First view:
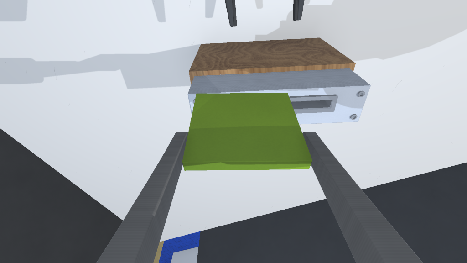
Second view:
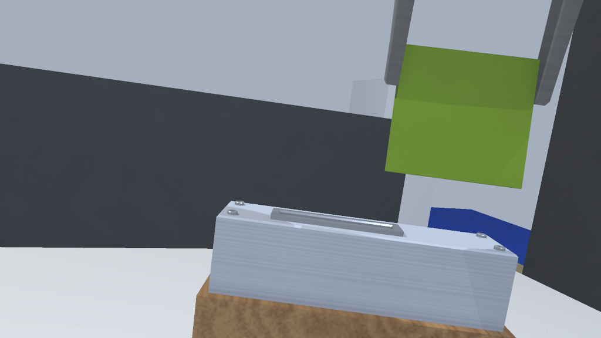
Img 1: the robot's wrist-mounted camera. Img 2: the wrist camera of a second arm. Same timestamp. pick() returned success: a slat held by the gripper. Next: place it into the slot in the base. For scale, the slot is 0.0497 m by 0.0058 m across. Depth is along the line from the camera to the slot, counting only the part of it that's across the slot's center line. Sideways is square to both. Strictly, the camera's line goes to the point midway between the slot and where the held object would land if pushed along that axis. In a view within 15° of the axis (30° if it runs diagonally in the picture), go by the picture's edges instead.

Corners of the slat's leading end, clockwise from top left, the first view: [196, 93], [287, 92], [285, 100], [197, 101]

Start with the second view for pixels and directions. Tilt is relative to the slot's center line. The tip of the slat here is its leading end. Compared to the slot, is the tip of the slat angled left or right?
Right.

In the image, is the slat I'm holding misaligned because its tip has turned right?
Yes

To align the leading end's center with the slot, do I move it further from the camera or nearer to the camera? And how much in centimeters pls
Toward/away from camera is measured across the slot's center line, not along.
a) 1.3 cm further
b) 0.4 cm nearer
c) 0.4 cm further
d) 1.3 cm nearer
a

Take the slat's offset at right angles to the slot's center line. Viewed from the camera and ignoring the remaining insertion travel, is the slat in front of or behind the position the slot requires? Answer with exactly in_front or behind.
in_front
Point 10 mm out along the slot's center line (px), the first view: [299, 113]
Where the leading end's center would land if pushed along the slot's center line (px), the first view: [240, 78]
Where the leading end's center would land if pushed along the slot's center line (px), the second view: [439, 247]
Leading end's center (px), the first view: [241, 97]
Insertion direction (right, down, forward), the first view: [-0.01, -0.59, 0.81]
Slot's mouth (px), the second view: [336, 219]
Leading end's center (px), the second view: [451, 179]

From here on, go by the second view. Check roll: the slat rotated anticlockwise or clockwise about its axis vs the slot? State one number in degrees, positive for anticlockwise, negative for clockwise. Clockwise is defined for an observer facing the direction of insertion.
-3

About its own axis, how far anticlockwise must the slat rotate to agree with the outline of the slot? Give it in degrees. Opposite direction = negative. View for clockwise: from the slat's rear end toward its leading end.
3
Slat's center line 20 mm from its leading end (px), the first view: [243, 120]
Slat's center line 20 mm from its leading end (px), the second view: [458, 127]
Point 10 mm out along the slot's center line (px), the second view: [339, 197]

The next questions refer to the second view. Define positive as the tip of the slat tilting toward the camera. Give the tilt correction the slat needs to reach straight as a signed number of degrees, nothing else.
-6
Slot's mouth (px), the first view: [295, 105]
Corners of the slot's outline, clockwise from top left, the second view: [280, 210], [391, 225], [394, 228], [279, 213]
